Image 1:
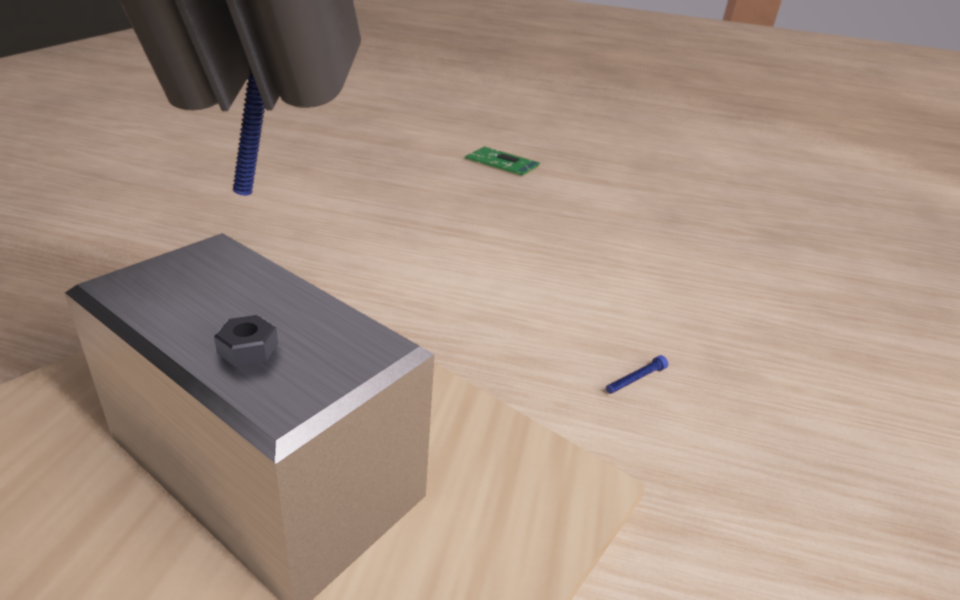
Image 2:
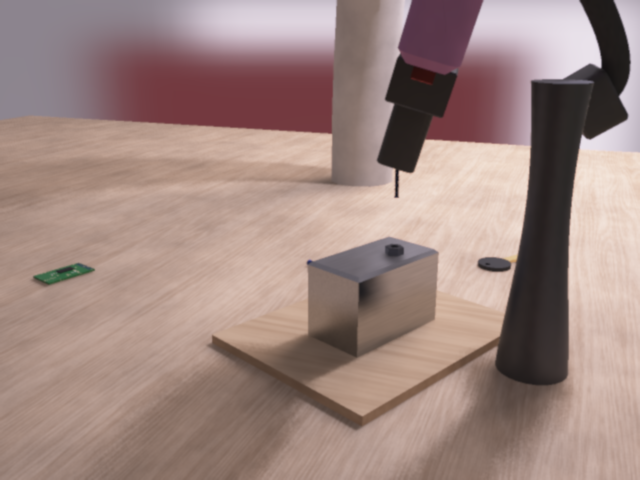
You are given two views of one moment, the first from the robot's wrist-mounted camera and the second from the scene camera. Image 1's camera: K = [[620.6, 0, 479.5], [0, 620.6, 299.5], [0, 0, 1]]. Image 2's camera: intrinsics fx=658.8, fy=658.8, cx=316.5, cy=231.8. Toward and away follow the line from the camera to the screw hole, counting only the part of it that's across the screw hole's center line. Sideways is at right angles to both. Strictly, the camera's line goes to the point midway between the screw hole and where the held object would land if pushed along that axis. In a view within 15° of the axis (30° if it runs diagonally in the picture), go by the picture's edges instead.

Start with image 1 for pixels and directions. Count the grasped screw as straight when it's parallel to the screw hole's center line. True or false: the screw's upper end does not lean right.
false

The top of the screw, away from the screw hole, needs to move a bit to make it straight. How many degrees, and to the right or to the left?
13° to the left

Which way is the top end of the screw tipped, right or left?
It's tipped right.

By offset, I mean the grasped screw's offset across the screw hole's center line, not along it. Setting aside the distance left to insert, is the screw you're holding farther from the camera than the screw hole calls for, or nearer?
Nearer

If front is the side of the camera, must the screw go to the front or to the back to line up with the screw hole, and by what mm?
To the back, 1 mm.

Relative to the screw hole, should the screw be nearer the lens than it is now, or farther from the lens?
Farther

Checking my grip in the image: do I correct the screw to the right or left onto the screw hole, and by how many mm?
Left, 2 mm

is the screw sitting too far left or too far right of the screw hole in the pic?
too far right

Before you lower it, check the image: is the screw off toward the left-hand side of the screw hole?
No
